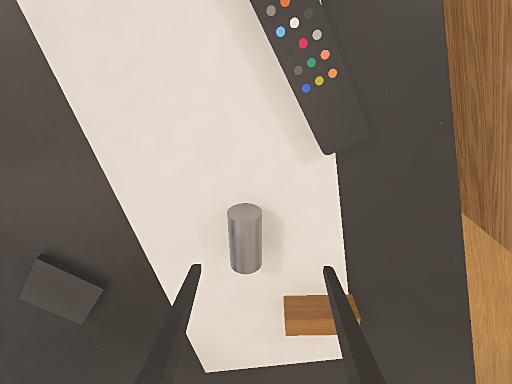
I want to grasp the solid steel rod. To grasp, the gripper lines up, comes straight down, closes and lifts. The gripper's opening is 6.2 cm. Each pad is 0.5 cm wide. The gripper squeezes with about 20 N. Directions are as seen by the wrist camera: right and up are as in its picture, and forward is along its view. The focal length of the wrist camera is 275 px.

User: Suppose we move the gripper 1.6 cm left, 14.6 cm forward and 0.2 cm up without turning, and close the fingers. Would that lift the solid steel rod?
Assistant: No

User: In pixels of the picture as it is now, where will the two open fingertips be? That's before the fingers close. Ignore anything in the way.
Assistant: (213, 227) and (273, 228)

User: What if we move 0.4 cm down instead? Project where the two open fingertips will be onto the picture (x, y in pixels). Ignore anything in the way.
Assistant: (201, 275) and (323, 277)

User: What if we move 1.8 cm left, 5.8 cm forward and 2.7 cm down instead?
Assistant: (191, 282) and (277, 283)
